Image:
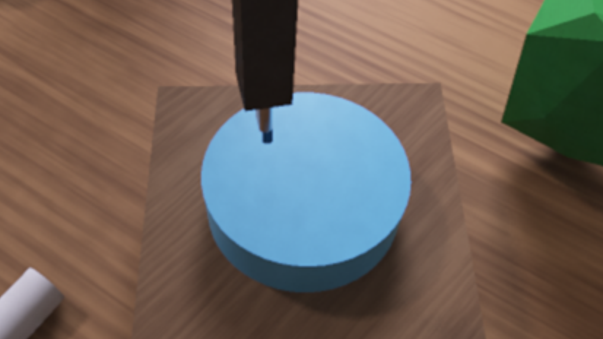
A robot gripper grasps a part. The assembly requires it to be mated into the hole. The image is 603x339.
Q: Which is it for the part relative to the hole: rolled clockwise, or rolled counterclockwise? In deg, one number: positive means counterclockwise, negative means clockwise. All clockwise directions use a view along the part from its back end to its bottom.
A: 11

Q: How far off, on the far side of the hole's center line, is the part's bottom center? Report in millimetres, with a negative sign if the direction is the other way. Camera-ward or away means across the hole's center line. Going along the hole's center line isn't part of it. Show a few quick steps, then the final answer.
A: Bottom at (263, 122), hole at (267, 135)
Gap along the axis ≈ 34.7 mm
Pushed straight in, it lands at (266, 215)
Its miss has a component of 79.6 px toward the camera
Scale that way ≈ 3.21 px/mm
Offset = 79.6 / 3.21 = 24.8 mm
=> -24.8

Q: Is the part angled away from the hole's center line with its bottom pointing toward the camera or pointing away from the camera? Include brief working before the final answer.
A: Bottom at (263, 122)
20 mm back along its center line: (263, 34)
If it were straight, that would be at (261, 42)
The difference has a component of 7.8 px away from the camera
At about 4.39 px/mm, that's 7.8 / 4.39 = 1.8 mm
Its back end leans asin(1.8 / 20) = 5° that way, so its bottom points toward the camera
=> toward

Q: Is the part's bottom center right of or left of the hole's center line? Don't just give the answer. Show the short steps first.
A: Bottom at (263, 122), hole at (267, 135)
Gap along the axis ≈ 34.7 mm
Pushed straight in, it lands at (266, 215)
Its miss has a component of 3.0 px left
Scale that way ≈ 3.88 px/mm
Offset = 3.0 / 3.88 = 0.8 mm
=> left

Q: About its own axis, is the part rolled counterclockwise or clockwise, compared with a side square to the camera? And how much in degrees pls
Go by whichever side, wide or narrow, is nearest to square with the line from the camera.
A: counterclockwise, 11°

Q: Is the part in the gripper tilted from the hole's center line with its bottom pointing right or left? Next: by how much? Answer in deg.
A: left, 1°

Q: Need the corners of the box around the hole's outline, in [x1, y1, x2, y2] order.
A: [261, 126, 272, 143]

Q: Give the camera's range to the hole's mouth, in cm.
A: 16.0 cm

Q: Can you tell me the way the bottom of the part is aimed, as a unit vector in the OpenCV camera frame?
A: [0.00, 0.52, 0.85]
